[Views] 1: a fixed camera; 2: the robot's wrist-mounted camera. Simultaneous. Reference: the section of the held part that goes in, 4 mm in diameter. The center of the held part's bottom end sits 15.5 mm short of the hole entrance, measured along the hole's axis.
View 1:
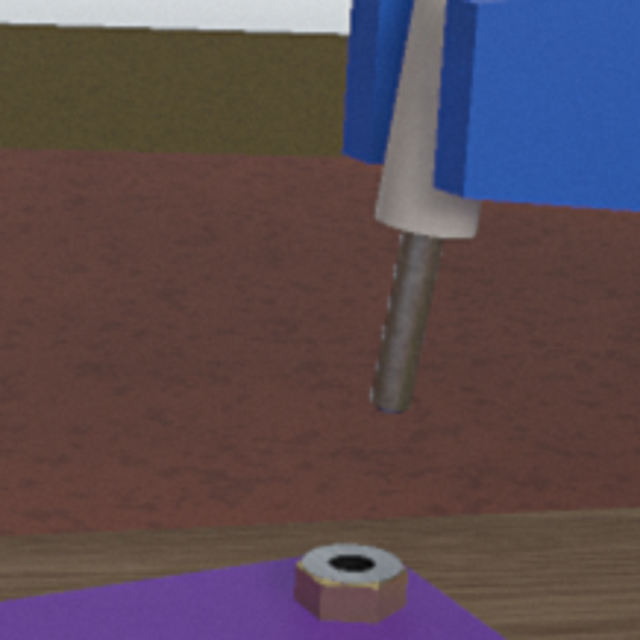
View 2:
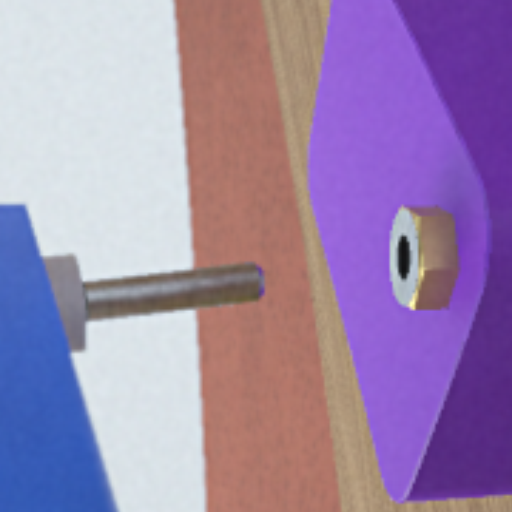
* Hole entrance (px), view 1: (352, 563)
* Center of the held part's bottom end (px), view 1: (389, 409)
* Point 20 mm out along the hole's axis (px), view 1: (363, 368)
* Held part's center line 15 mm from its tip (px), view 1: (419, 256)
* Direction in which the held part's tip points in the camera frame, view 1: [-0.17, 0.90, 0.40]
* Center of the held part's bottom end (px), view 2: (260, 280)
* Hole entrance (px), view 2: (404, 257)
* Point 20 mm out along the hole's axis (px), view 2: (212, 260)
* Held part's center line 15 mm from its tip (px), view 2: (110, 298)
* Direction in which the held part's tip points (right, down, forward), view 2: [0.99, -0.10, 0.07]
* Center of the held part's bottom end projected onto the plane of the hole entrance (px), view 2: (411, 278)
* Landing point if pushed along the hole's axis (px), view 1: (379, 559)

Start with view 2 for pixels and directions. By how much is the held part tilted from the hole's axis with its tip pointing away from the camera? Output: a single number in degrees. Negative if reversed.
5

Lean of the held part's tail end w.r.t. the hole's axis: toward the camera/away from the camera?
Toward

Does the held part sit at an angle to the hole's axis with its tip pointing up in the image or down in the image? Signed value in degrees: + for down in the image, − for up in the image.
-6

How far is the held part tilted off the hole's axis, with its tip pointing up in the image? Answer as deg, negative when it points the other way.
6

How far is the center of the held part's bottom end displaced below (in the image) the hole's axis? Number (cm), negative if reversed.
0.21

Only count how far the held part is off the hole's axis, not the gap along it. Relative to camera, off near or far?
Near

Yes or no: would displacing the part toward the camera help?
No
